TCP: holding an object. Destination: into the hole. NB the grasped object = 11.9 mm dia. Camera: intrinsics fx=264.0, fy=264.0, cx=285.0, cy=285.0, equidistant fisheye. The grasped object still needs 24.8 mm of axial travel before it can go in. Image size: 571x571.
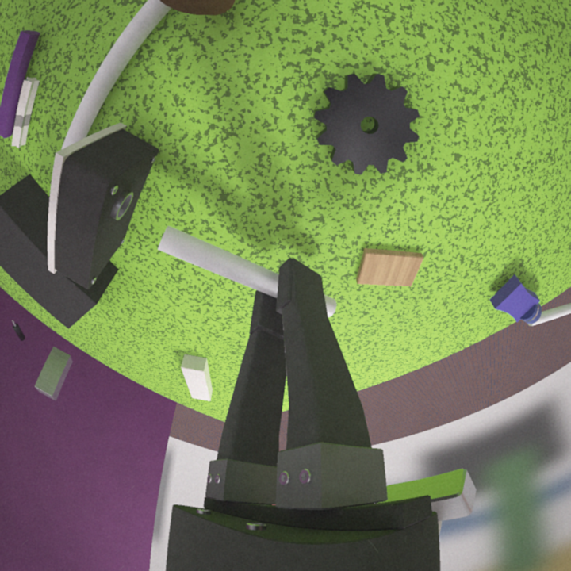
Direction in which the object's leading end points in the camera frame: [-0.83, -0.35, -0.44]
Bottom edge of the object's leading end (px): [157, 249]
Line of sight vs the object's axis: 87°
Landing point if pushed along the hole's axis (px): [118, 211]
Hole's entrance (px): [124, 206]
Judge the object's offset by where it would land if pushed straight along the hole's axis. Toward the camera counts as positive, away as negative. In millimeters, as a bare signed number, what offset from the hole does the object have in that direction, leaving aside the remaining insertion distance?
4
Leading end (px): [162, 237]
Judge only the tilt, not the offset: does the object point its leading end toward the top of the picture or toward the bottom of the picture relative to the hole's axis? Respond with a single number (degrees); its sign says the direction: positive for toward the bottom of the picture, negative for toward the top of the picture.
+6
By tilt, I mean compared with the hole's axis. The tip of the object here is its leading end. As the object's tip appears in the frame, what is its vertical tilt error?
Tip tilted down
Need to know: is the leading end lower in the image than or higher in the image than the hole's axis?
Lower
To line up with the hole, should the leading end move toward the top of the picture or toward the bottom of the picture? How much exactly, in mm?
Up, 4 mm
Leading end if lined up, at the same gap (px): [167, 230]
